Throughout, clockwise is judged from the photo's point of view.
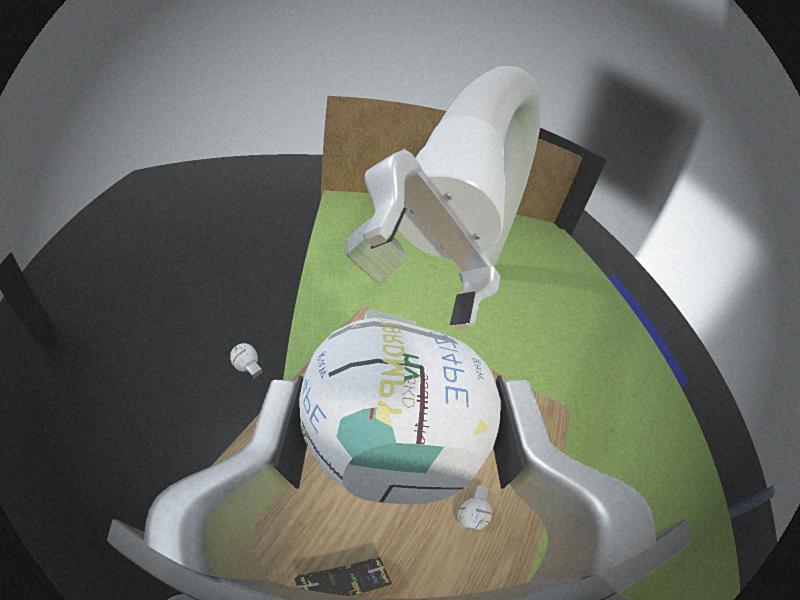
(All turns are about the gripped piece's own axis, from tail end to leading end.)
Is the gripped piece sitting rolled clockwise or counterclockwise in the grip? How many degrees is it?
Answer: clockwise, 19 deg
